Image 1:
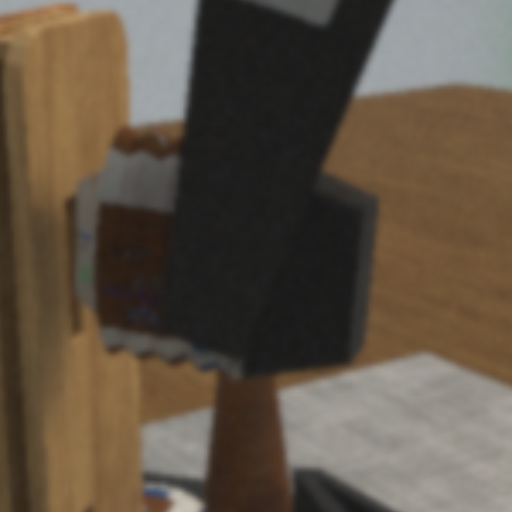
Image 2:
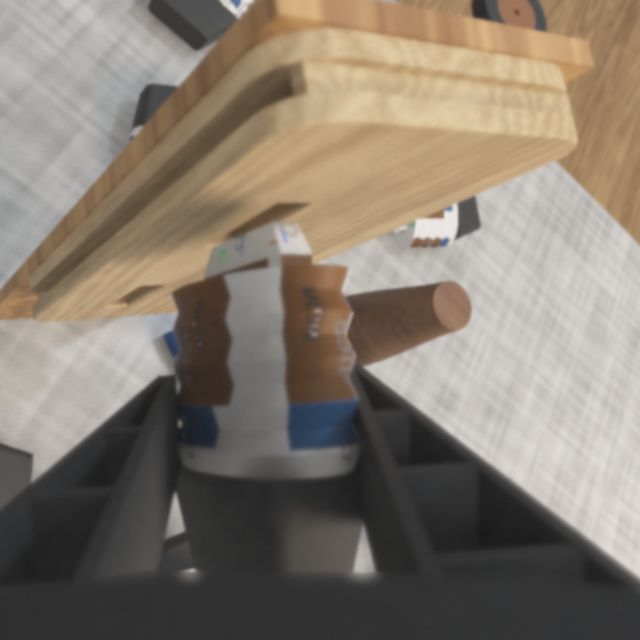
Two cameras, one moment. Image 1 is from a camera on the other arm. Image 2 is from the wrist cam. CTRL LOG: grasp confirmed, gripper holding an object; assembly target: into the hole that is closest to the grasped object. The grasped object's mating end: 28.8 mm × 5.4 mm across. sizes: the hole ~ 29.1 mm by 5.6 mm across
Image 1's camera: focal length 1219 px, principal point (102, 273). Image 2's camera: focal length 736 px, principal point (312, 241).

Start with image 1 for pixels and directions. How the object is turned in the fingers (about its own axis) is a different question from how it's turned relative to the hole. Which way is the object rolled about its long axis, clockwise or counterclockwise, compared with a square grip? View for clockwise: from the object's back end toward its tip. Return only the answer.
clockwise
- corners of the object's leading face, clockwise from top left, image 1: (77, 181), (87, 176), (84, 289), (75, 295)
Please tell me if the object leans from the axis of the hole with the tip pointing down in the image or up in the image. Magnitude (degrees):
up, 5°
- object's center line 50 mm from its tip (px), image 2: (265, 552)
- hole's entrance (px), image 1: (75, 268)
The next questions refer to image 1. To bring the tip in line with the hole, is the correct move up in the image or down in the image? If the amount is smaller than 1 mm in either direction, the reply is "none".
down
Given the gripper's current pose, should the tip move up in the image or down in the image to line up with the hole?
down
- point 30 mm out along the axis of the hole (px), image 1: (220, 278)
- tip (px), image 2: (251, 236)
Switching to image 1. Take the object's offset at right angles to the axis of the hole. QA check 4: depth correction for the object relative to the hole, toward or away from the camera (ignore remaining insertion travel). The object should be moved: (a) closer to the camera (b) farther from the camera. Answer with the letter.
b
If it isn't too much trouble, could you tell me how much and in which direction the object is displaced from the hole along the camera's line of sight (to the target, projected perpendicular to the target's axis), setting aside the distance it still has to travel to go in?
7.3 mm toward the camera
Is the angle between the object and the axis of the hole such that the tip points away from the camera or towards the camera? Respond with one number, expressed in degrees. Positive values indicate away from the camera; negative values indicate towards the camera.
2
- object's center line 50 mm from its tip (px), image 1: (335, 276)
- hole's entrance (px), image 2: (253, 226)
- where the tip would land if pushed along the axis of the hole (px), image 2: (248, 214)
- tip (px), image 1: (81, 236)
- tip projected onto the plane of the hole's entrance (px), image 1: (63, 235)
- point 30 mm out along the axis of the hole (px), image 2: (277, 394)
